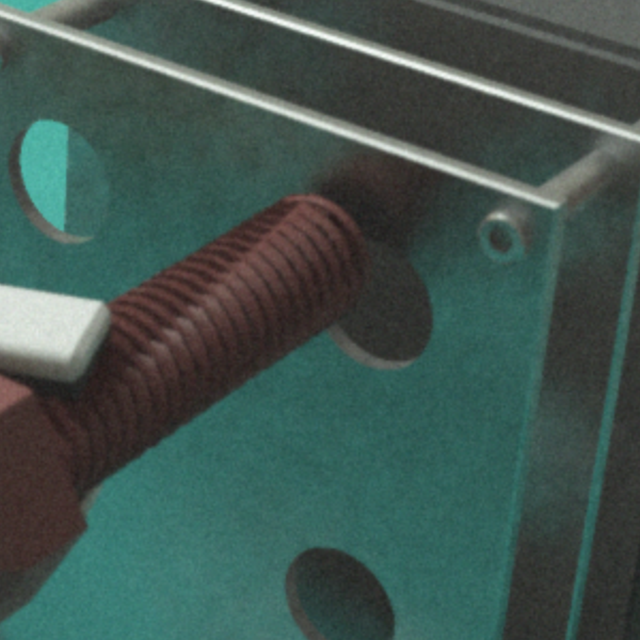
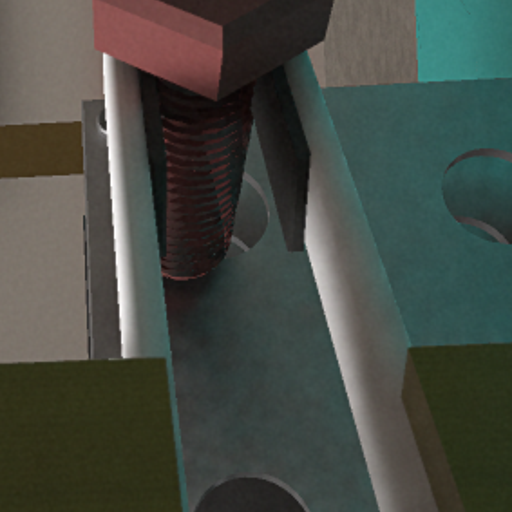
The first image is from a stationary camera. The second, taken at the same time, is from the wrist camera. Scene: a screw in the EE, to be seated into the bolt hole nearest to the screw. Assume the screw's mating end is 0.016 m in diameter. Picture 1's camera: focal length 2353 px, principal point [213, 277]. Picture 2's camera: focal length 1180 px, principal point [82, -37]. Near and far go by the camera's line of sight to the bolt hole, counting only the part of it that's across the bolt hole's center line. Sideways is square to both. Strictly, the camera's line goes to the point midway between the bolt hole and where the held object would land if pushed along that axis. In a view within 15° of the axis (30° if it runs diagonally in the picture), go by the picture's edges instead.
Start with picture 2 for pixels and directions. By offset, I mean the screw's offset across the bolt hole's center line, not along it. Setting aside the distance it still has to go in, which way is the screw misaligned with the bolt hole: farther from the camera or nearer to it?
Nearer
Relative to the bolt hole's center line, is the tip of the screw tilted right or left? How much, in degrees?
1.7° left
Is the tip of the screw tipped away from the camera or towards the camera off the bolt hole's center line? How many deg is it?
0.7° away
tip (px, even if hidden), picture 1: [318, 254]
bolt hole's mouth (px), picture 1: [372, 304]
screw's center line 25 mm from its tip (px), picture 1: [190, 336]
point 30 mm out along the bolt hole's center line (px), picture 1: [225, 402]
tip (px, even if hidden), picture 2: [179, 232]
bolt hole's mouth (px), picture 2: [215, 209]
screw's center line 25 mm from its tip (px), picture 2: [187, 149]
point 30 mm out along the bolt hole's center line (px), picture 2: [224, 105]
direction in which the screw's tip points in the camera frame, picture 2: [0.02, 0.63, 0.78]
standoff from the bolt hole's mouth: 3.9 mm
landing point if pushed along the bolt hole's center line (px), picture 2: [179, 244]
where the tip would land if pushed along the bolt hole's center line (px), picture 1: [337, 242]
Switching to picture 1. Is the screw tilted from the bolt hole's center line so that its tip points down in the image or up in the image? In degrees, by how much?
0.4° up
